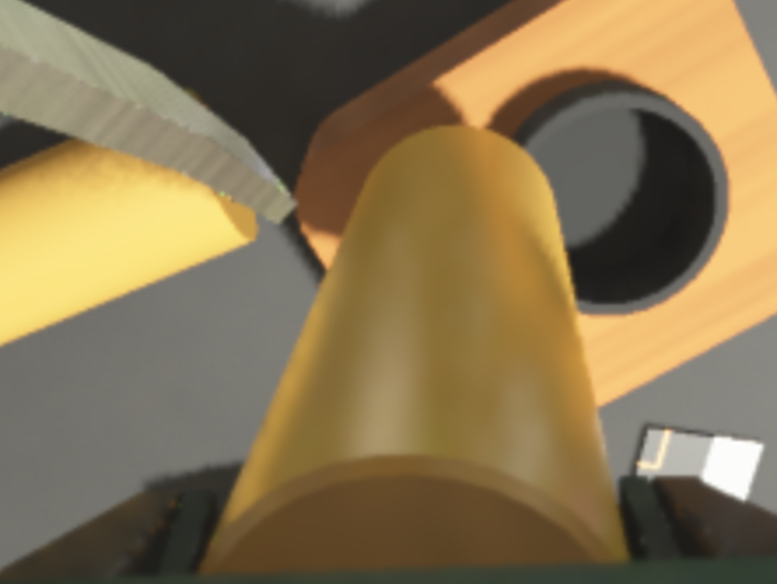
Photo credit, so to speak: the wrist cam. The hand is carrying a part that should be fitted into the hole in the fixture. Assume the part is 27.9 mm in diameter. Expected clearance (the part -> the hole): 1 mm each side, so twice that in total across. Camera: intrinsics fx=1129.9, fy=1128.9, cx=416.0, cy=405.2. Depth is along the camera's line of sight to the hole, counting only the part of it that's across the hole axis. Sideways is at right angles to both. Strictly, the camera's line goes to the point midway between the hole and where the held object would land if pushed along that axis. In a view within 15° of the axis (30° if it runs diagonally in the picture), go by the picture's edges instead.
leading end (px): [456, 226]
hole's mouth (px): [615, 209]
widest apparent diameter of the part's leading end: 199 px
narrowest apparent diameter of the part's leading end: 193 px
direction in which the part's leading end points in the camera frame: [0.06, -0.41, 0.91]
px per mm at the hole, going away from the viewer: 6.4
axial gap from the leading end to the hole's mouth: 11.4 mm
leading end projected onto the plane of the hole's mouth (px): [452, 205]
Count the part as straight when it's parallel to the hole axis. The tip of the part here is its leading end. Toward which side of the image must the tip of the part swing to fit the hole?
Left
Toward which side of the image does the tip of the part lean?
Right
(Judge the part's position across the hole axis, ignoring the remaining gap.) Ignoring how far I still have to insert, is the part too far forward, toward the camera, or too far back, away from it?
It's too far forward.
